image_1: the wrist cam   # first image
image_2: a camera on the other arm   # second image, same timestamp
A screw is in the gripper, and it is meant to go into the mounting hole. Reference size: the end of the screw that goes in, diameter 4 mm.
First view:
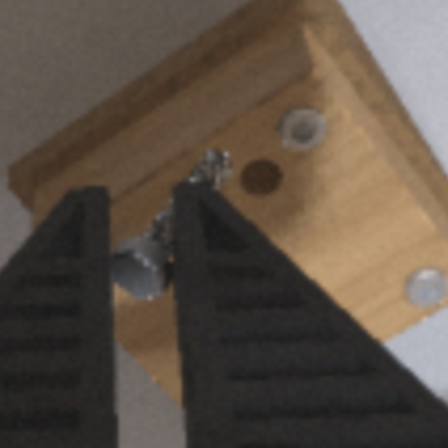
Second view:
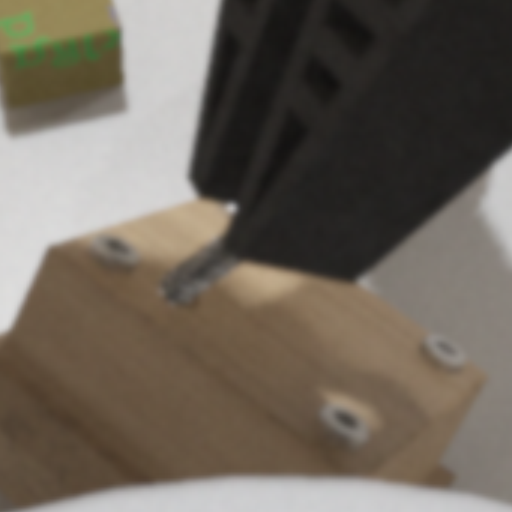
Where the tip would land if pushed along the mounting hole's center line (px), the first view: (216, 147)
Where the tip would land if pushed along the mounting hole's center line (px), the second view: (159, 317)
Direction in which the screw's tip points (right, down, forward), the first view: [0.43, -0.57, 0.70]
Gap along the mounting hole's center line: 3.7 mm
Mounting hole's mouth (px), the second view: (179, 293)
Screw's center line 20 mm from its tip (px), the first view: (146, 261)
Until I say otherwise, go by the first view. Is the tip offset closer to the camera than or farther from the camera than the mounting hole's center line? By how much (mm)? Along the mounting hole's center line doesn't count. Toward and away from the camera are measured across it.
Closer, 5.5 mm
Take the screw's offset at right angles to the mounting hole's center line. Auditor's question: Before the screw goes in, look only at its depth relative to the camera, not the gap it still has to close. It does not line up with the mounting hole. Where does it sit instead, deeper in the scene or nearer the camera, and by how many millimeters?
Nearer the camera, 5.5 mm
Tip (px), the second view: (173, 290)
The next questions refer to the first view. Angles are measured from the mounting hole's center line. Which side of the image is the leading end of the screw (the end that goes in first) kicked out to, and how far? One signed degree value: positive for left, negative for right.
-28.6°
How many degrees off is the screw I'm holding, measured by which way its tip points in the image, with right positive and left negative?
28.6°
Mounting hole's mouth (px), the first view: (260, 177)
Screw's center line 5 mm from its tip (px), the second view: (200, 270)
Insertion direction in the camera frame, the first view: [-0.04, -0.53, 0.84]
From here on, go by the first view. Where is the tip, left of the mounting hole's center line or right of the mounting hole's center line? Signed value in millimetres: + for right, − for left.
-4.7
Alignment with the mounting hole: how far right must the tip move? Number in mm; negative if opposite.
4.7
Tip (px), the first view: (218, 162)
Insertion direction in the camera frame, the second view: [-0.41, 0.86, 0.30]
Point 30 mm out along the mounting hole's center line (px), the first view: (291, 323)
